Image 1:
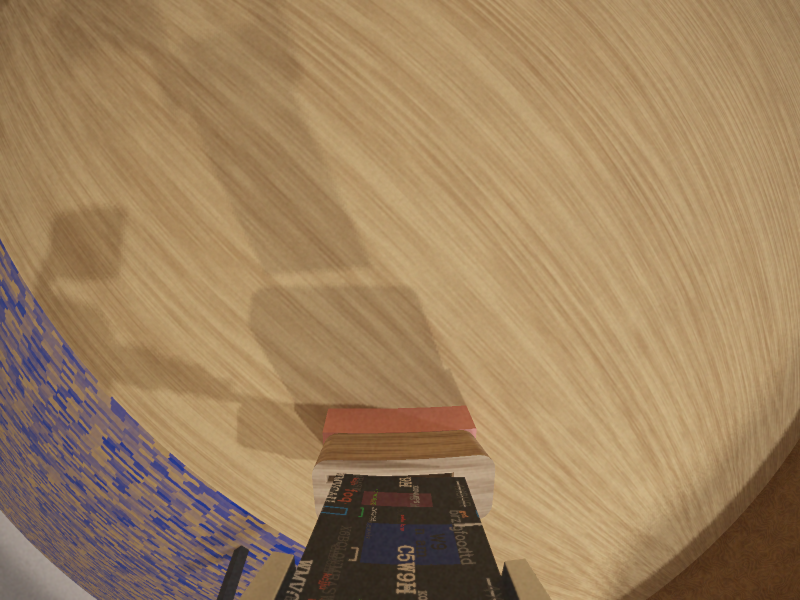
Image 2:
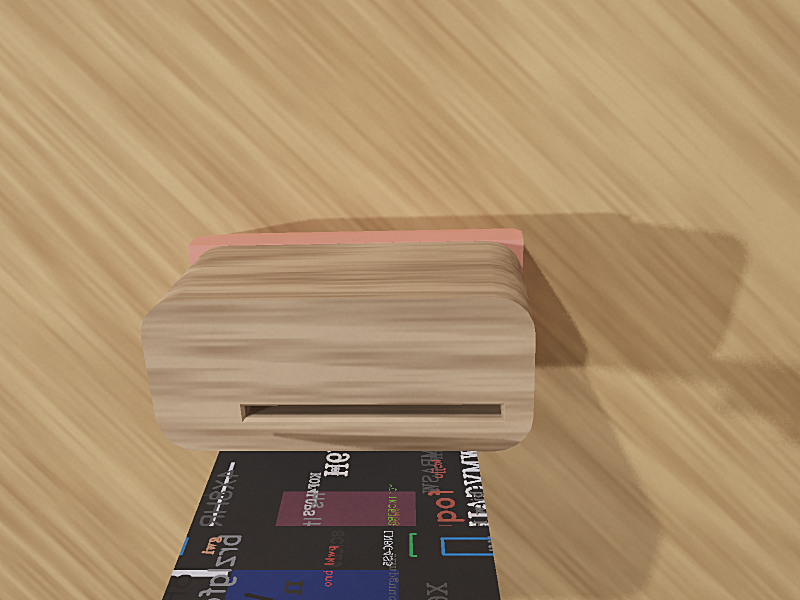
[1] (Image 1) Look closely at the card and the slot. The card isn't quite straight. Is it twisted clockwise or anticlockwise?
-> clockwise
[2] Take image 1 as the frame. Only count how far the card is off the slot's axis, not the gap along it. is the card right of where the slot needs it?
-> yes
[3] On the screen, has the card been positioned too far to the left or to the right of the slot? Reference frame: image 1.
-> It has been positioned too far to the right.
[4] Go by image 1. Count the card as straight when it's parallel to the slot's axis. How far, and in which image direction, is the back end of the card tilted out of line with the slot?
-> 3.8° to the left
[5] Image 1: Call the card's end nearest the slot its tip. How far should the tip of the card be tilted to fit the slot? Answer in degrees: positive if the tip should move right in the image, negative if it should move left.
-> -3.8°
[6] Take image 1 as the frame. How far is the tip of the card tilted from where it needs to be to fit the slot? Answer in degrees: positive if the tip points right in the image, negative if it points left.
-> +3.8°
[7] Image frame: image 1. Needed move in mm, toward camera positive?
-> -4.6 mm
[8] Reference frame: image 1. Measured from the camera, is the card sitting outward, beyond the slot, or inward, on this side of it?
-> Inward
